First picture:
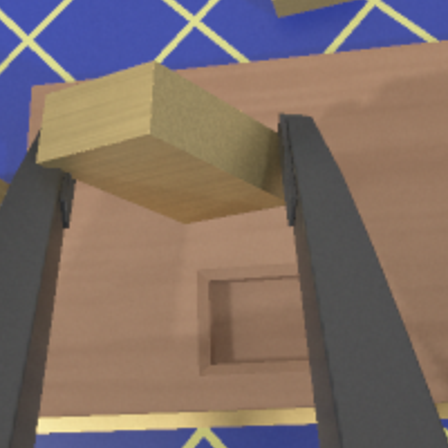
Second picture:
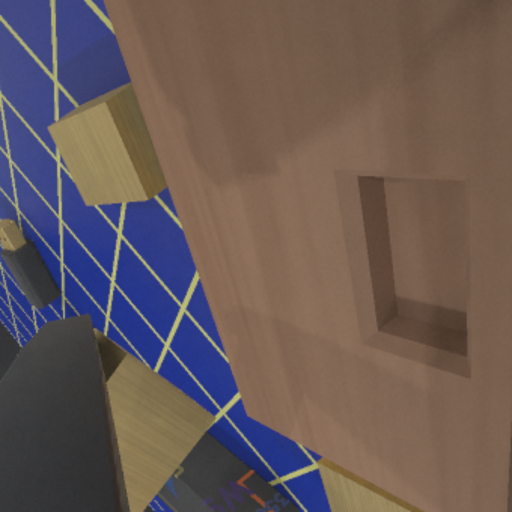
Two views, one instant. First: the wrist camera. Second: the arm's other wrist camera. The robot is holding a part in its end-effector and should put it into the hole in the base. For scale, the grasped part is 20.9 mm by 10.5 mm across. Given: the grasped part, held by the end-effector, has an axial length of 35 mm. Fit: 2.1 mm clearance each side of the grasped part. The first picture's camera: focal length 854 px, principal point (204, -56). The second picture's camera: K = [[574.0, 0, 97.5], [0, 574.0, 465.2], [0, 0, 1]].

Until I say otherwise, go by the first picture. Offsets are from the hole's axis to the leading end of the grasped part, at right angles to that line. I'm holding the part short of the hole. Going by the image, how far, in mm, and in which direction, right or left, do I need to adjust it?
0.8 mm, right
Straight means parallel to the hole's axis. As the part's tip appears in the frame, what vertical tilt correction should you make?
Tip tilted up
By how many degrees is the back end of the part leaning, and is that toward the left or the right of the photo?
24°, toward the left.
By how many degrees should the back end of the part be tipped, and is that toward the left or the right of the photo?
24°, toward the right.
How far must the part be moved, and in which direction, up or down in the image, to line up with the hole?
17.4 mm down
